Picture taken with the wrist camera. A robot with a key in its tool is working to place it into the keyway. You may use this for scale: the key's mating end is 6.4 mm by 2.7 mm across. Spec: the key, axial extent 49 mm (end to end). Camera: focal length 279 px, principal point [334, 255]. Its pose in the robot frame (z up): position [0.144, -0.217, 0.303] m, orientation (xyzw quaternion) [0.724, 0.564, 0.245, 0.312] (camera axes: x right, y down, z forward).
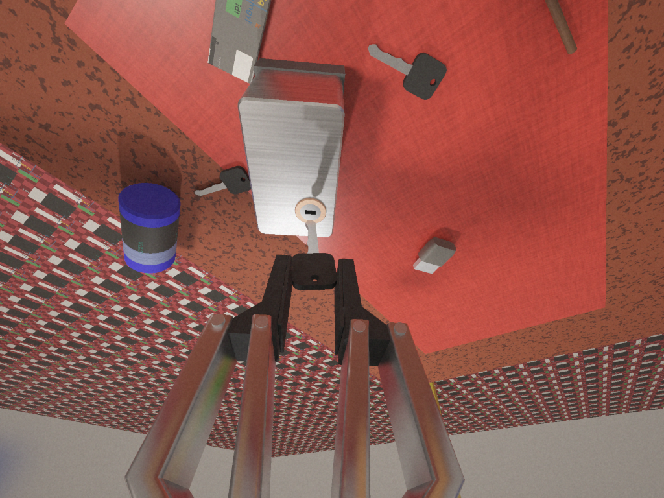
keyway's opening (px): [310, 212]
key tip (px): [309, 221]
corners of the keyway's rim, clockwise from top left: [304, 210], [316, 210], [316, 214], [304, 214]
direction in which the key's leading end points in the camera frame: [-0.11, -0.69, 0.71]
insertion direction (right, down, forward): [0.00, -0.73, 0.69]
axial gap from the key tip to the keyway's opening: 8.5 mm
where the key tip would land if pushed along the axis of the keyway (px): [310, 212]
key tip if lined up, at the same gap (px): [309, 221]
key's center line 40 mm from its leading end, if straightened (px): [304, 275]
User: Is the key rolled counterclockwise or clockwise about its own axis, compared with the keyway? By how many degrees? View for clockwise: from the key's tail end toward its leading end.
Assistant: Hard to tell from this view: probably between 18° clockwise and 10° counterclockwise. I'd look again from closer, or from another side.
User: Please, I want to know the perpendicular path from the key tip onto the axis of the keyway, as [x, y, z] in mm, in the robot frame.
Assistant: [0.0, 0.0, 0.0]
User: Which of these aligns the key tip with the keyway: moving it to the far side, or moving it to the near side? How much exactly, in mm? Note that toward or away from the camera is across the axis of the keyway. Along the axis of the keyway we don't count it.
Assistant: 0.0 mm
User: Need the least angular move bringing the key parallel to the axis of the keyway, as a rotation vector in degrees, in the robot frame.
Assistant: [7, 1, 0]
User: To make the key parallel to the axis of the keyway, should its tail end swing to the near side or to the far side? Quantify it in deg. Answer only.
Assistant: far side, 3°
